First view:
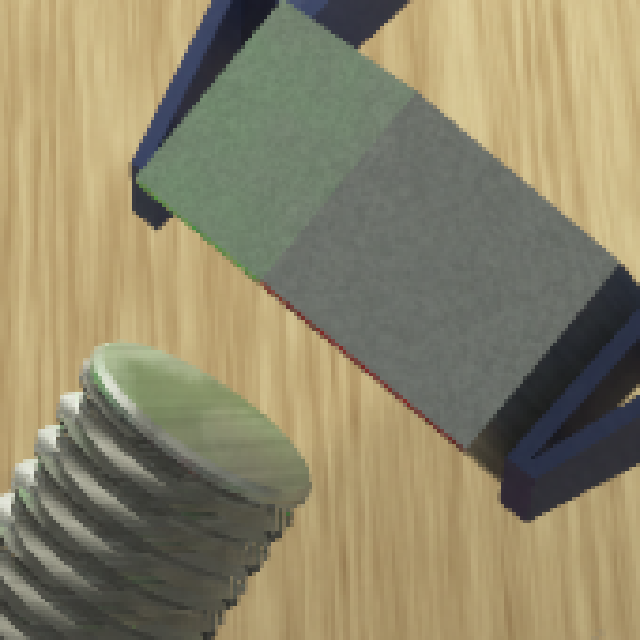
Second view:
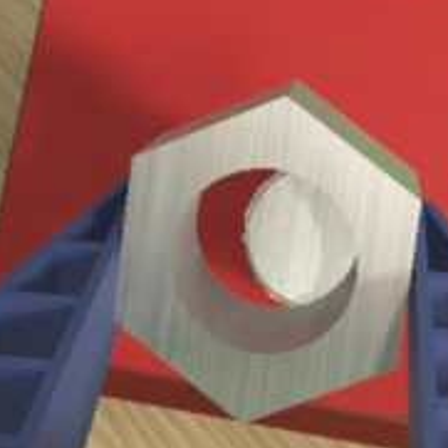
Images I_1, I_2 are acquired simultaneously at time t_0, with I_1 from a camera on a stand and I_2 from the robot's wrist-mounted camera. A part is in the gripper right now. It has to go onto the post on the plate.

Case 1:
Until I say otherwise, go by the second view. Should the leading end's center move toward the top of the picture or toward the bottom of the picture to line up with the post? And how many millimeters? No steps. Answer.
Down, 1 mm
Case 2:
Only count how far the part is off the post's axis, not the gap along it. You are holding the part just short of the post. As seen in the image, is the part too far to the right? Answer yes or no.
No
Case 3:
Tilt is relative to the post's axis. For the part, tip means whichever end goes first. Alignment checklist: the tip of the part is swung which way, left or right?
right
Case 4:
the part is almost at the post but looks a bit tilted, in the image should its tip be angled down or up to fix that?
its tip should be angled down.
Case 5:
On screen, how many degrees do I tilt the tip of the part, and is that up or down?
16°, down
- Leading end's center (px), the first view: x=327, y=341
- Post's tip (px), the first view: x=206, y=415
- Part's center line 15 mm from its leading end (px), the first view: x=437, y=208
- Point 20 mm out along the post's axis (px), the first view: x=328, y=233
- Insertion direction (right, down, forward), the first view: [-0.52, 0.81, 0.26]
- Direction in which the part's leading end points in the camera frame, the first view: [-0.64, 0.77, 0.00]
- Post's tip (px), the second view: x=316, y=235
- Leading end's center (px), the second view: x=277, y=225
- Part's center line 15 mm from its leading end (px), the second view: x=268, y=250
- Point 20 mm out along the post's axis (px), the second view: x=313, y=229
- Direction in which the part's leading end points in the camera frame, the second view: [0.11, -0.04, 0.99]
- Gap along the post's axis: 12 mm
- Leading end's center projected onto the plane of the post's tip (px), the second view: x=281, y=229
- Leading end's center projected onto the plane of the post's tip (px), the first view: x=251, y=453
